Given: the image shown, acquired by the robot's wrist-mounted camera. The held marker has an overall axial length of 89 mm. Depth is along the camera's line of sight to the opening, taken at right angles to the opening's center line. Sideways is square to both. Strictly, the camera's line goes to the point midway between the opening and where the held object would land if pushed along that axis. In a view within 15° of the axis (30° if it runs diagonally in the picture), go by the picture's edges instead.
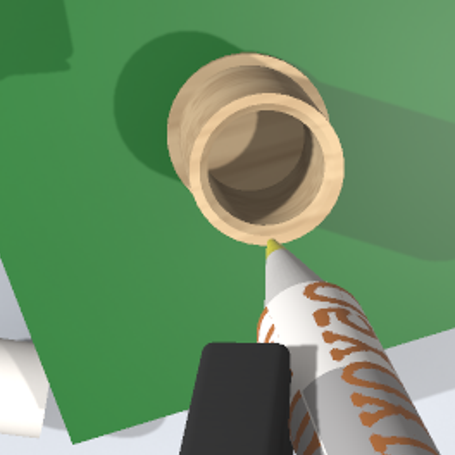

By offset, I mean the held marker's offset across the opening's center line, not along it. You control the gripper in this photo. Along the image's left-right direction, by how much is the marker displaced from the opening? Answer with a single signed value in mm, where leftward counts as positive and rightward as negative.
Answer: +4.4 mm

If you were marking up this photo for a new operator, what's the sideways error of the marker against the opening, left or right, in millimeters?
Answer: Left, 4.4 mm

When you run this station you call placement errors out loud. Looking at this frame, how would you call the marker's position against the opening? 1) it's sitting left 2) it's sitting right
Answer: 1

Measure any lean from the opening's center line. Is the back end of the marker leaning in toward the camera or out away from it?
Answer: away
